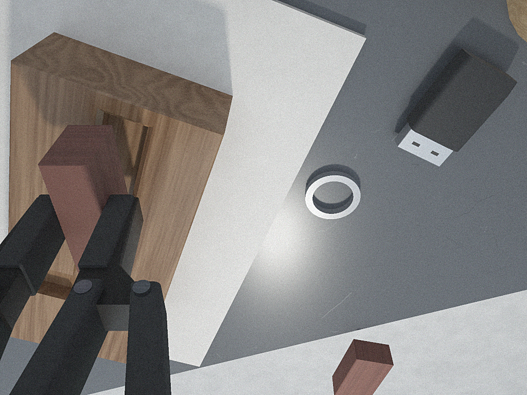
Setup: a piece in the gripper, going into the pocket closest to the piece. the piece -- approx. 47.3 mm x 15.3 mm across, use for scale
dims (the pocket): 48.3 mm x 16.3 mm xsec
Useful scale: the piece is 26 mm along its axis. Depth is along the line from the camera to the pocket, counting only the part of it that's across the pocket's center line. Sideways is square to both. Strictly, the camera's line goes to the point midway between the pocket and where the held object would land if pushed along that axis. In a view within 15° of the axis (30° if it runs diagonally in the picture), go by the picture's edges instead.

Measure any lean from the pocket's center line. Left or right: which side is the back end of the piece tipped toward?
Right

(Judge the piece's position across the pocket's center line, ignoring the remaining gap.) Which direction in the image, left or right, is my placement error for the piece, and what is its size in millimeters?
Left, 1.9 mm

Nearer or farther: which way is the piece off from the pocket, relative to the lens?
Nearer

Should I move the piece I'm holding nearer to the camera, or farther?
I should move it farther.

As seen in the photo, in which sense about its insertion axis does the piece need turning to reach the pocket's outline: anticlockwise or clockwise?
clockwise

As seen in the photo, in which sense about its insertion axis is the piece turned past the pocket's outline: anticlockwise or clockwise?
anticlockwise
